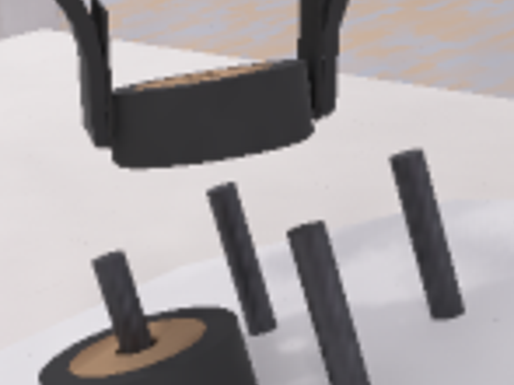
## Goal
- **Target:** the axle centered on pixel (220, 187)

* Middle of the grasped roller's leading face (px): [212, 149]
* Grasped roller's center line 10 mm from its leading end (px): [205, 99]
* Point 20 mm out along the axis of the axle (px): [193, 98]
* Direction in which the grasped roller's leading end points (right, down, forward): [0.16, 0.97, 0.20]
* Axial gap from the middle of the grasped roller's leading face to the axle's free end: 11 mm
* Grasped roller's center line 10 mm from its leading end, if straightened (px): [198, 101]
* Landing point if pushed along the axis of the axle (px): [228, 200]
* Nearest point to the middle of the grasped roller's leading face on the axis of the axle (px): [206, 139]
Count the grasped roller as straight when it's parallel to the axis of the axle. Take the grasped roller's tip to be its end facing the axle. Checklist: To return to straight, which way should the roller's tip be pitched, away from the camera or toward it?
The tip should be pitched 2° away from the camera.
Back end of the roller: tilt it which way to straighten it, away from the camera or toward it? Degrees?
Toward the camera, 2°
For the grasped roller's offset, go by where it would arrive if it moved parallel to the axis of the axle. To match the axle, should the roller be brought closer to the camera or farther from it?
Farther
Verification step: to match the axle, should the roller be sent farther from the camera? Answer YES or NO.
YES
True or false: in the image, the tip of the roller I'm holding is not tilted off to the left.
False
